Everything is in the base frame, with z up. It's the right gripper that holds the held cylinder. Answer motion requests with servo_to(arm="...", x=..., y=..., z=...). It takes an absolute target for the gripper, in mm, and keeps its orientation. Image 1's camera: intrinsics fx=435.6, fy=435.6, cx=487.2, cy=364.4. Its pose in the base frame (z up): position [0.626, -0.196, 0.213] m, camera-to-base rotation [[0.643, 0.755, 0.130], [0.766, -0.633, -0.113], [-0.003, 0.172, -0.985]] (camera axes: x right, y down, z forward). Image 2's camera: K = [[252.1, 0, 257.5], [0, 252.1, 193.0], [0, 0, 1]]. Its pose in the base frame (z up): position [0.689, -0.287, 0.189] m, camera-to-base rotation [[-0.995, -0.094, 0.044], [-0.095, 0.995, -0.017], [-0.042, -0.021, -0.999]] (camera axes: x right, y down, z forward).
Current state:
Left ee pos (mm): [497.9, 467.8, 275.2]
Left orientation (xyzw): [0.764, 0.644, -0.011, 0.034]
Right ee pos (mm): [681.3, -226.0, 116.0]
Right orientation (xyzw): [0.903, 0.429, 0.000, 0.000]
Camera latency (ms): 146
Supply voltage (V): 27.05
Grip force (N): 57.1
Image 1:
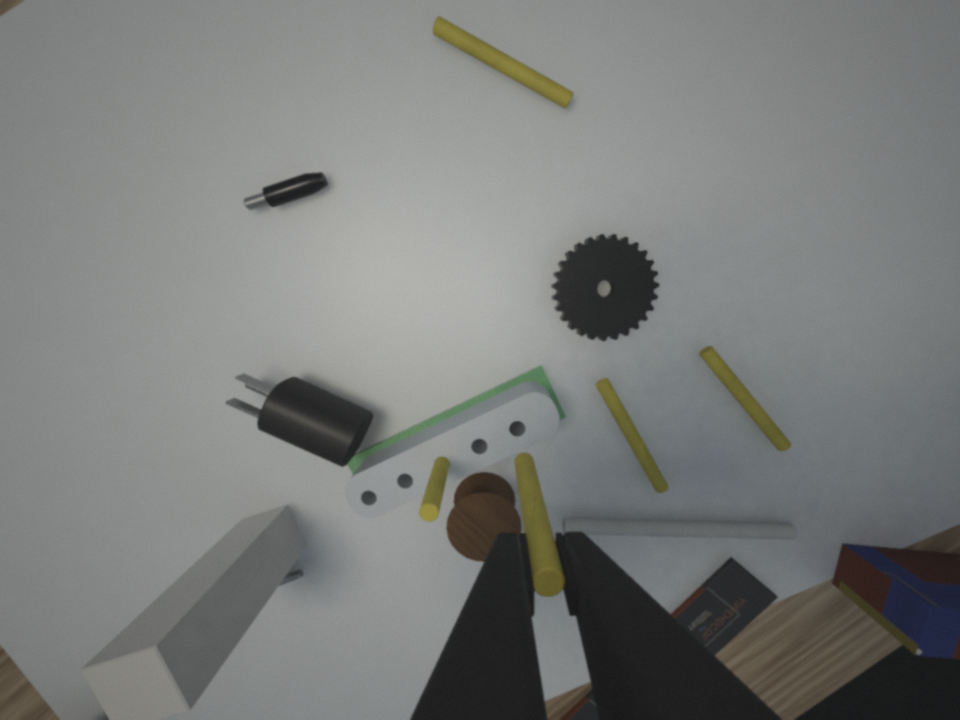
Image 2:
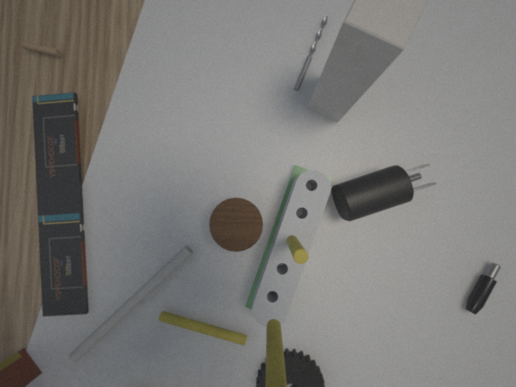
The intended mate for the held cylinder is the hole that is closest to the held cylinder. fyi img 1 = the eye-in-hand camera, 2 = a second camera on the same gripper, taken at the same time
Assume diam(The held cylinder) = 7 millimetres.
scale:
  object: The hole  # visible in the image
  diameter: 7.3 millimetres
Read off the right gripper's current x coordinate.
681.3
